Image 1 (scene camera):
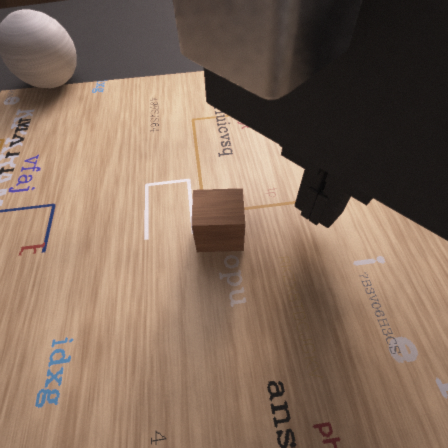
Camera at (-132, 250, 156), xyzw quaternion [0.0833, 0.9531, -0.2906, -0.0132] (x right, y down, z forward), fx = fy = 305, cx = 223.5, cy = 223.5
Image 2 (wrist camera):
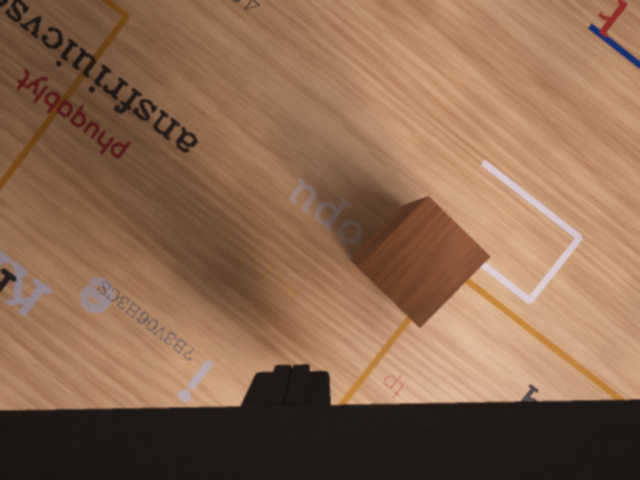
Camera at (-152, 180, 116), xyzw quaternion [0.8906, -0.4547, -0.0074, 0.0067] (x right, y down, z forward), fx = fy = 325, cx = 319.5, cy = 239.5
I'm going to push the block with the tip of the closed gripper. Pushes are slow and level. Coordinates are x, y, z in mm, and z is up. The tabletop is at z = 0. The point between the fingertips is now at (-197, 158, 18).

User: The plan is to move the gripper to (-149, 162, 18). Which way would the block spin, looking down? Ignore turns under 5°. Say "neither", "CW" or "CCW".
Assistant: CW

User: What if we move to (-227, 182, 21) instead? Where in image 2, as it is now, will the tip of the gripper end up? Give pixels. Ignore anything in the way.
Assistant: (169, 435)

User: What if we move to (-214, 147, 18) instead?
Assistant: (290, 459)

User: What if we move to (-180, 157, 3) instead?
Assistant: (327, 338)
